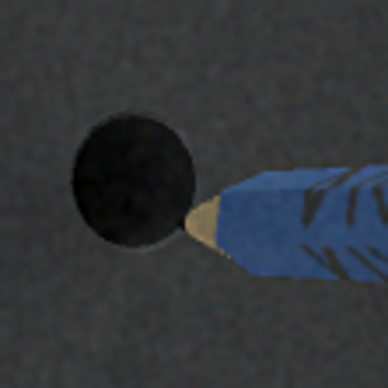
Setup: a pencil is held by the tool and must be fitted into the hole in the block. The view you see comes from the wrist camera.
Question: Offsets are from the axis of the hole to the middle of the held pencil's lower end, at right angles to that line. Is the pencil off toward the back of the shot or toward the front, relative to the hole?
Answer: Toward the back
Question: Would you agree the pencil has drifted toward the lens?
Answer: No
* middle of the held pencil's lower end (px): (180, 223)
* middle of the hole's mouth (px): (136, 181)
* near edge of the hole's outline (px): (74, 183)
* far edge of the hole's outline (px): (198, 180)
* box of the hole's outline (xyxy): [74, 115, 198, 247]
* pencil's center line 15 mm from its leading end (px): (278, 223)
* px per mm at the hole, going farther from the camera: 11.4
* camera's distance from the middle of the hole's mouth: 15.8 cm
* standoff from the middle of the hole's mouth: 2.5 mm
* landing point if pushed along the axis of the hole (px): (166, 223)
